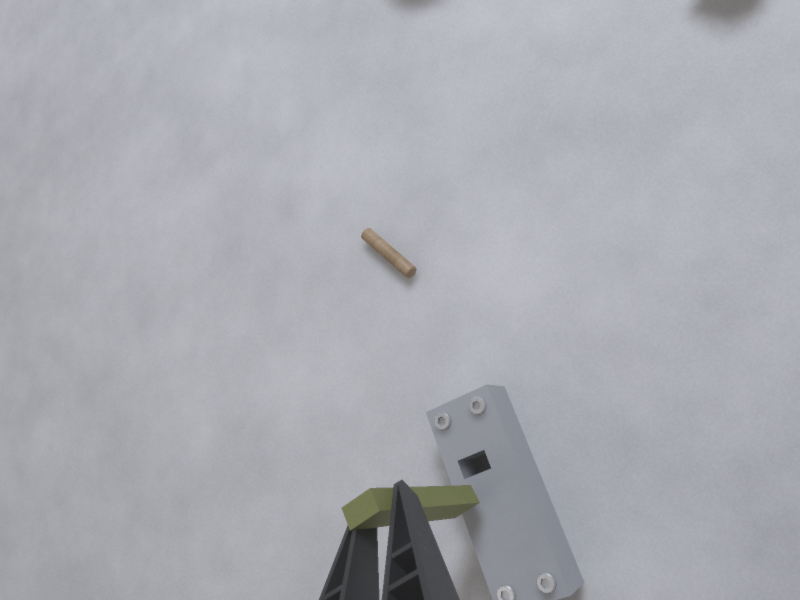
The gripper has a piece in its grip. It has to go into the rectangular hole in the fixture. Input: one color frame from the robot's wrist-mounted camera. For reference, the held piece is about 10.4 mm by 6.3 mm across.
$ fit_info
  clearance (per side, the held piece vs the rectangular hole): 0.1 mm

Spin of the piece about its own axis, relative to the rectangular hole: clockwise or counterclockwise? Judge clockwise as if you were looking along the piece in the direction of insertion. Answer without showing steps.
Counterclockwise
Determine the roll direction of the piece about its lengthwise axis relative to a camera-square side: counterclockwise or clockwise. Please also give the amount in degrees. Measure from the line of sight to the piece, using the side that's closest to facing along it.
Counterclockwise, 24°
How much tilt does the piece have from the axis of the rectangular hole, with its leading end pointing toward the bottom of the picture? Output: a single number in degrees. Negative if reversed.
5
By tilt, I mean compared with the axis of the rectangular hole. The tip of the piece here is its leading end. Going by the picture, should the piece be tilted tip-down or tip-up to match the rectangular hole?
tip-up
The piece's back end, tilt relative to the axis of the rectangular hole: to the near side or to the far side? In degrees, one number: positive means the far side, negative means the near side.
2
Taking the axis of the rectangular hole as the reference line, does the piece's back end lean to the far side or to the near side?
Far side
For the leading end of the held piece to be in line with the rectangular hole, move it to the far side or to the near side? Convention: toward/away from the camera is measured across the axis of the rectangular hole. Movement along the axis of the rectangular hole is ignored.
Near side
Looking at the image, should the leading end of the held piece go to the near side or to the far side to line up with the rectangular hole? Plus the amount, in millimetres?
Near side, 4.5 mm
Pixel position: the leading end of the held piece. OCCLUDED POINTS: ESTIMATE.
(463, 501)
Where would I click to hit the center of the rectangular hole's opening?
(474, 464)
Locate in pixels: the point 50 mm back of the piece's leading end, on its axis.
(374, 508)
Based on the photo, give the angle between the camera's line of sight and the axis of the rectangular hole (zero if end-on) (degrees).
24°
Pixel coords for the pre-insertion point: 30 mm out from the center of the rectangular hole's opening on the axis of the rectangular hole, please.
(434, 471)
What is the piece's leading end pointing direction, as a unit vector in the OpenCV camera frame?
[0.54, 0.21, 0.81]
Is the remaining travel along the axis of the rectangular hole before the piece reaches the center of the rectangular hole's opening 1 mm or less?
No
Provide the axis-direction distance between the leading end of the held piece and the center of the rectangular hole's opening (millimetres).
5.7 mm
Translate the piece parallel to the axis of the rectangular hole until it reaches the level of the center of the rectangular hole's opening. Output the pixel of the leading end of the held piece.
(470, 499)
